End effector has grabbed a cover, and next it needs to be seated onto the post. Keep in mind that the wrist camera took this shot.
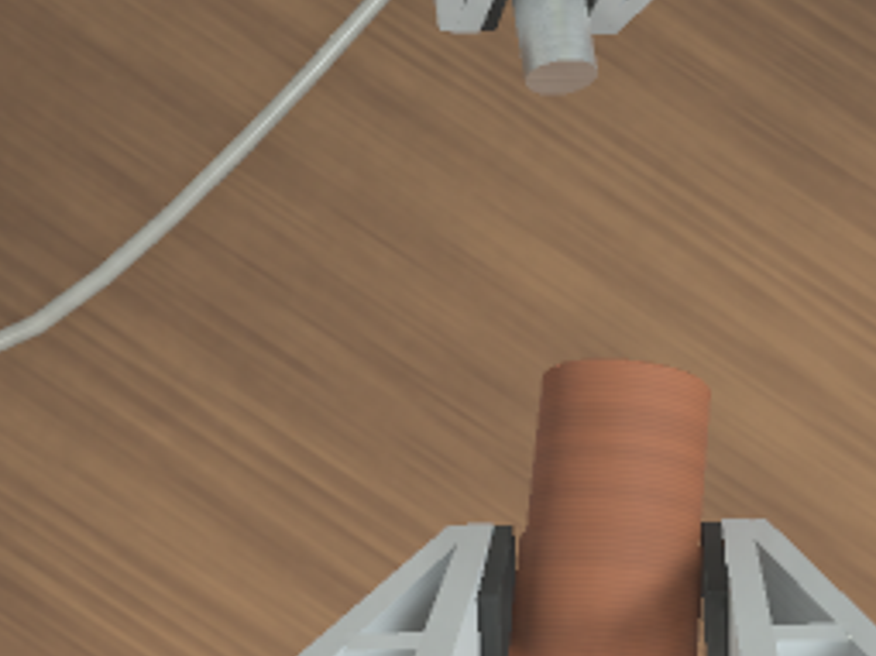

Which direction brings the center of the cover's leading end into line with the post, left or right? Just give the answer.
Left
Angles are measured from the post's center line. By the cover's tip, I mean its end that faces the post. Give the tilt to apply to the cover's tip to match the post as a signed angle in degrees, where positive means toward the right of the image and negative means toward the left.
-14.4°
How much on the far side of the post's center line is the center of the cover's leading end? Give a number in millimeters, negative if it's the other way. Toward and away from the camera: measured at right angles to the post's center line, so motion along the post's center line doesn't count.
-1
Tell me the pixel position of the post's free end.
(561, 77)
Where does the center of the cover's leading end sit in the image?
(626, 382)
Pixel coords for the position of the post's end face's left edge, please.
(525, 83)
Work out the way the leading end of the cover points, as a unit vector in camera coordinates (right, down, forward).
[0.08, -0.95, 0.29]
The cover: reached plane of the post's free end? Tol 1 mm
No
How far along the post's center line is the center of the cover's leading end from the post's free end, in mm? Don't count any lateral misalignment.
35 mm
